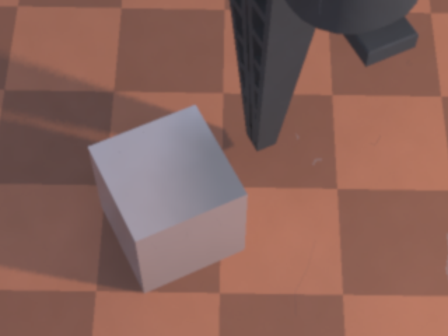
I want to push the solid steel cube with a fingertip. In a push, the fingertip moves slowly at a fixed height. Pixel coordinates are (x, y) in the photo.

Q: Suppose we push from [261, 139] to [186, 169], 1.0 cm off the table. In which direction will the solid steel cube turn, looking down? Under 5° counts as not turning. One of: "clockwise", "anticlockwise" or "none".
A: anticlockwise
